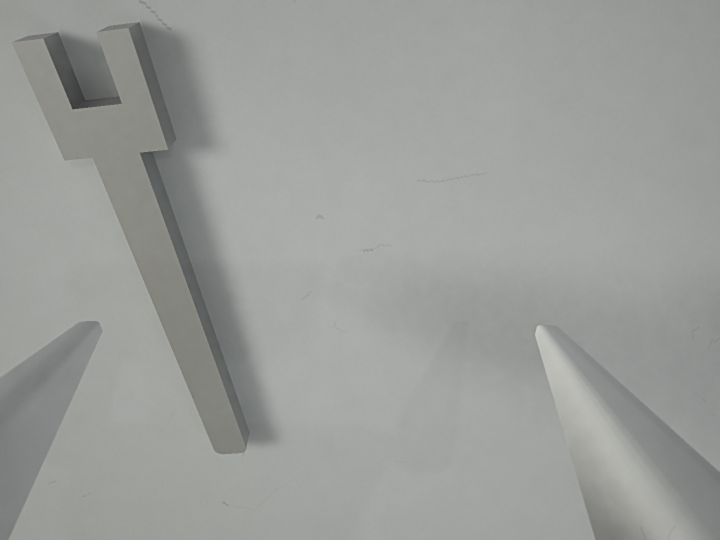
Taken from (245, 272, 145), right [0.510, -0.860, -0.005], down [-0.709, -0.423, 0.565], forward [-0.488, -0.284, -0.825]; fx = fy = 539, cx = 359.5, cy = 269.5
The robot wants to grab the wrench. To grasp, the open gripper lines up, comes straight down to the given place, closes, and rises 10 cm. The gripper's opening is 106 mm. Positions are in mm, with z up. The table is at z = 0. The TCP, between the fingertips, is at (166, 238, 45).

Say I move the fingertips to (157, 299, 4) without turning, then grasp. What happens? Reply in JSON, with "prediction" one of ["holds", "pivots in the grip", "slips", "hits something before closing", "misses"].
{"prediction": "holds"}

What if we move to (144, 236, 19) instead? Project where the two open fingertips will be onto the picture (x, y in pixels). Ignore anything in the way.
(120, 318) and (469, 321)

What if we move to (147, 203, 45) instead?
(205, 419) and (586, 422)
